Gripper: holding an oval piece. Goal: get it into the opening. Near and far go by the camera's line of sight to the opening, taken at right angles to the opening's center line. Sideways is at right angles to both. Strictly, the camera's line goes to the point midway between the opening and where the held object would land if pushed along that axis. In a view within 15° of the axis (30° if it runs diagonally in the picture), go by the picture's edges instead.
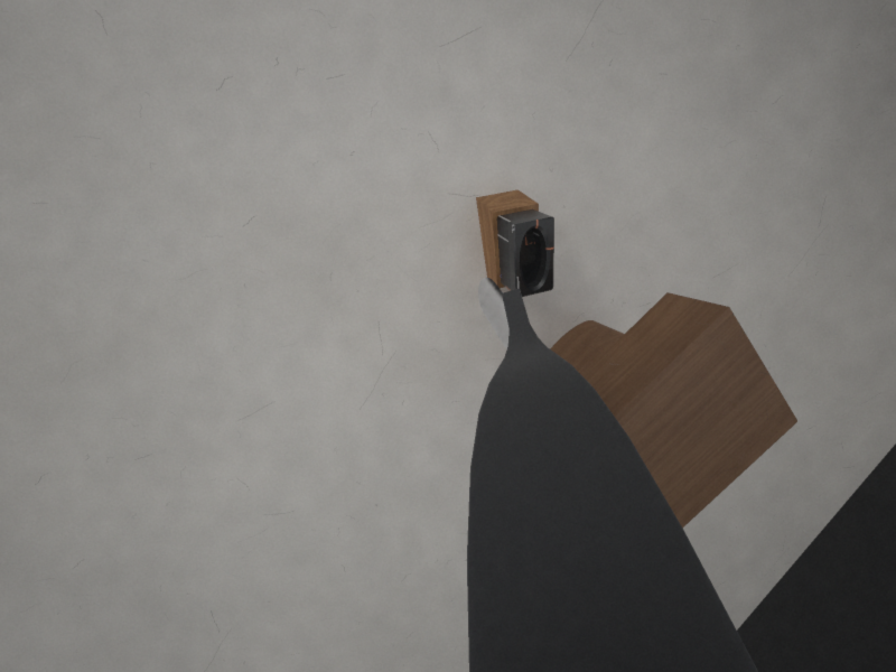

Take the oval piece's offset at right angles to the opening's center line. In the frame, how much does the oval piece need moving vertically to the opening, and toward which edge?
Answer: 19 mm, toward the top edge
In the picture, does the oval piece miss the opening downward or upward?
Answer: It misses downward in the picture.
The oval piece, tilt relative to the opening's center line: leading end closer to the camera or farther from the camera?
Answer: closer
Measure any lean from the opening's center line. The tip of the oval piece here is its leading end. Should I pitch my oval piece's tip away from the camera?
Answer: Yes.
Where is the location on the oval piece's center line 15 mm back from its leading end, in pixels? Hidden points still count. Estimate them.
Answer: (507, 324)
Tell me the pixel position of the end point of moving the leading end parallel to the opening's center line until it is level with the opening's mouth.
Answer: (486, 295)
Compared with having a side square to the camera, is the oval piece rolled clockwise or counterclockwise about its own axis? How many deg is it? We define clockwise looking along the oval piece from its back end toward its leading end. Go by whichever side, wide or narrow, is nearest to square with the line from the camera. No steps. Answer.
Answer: clockwise, 14°
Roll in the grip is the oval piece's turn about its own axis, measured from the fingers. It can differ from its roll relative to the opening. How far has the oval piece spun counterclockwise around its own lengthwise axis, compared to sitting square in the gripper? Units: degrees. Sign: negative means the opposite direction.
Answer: 0
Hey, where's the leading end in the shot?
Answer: (489, 299)
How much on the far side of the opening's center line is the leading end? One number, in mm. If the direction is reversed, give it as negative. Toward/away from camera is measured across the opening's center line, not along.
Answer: -5
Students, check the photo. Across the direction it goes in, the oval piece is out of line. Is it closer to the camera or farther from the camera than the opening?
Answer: Closer
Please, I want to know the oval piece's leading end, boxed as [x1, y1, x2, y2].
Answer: [480, 279, 499, 317]
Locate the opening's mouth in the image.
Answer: (535, 259)
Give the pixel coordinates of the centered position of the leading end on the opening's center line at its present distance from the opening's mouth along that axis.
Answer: (540, 262)
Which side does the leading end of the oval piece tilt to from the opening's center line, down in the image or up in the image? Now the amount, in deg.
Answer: up, 6°
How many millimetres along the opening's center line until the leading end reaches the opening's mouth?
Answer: 4 mm
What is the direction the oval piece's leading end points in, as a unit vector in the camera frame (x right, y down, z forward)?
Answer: [-0.27, -0.58, 0.77]
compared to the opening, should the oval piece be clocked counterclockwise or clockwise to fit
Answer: clockwise
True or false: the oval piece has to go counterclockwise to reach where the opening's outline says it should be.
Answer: False.
